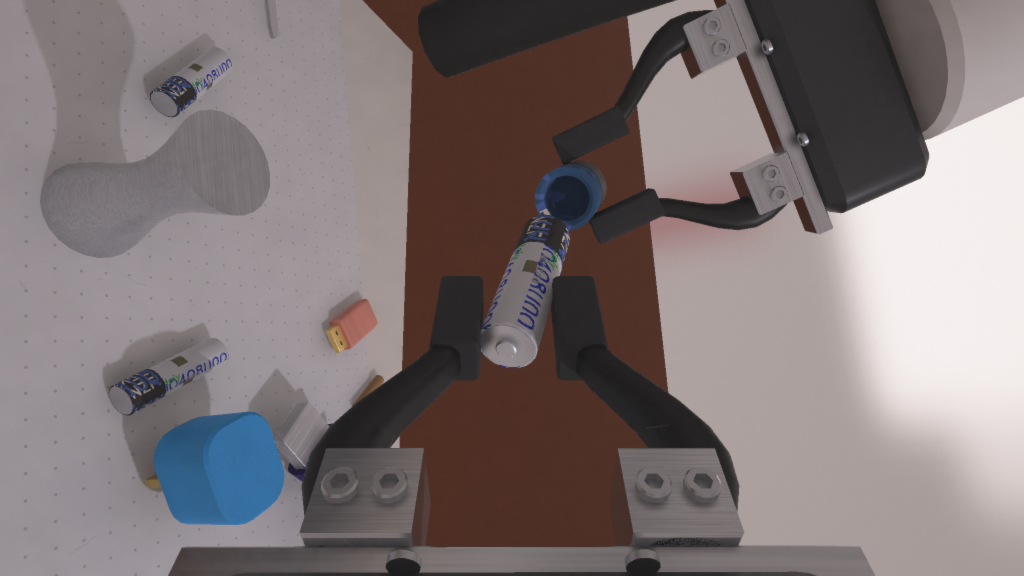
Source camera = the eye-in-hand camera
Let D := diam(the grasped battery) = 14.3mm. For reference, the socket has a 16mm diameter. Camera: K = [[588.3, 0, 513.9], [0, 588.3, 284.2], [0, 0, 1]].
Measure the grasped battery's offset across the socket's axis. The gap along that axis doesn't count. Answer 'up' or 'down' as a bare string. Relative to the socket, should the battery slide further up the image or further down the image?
up
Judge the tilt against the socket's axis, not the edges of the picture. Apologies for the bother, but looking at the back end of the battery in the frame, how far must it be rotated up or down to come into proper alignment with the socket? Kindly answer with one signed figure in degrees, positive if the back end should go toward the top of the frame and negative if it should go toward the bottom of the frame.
+20°
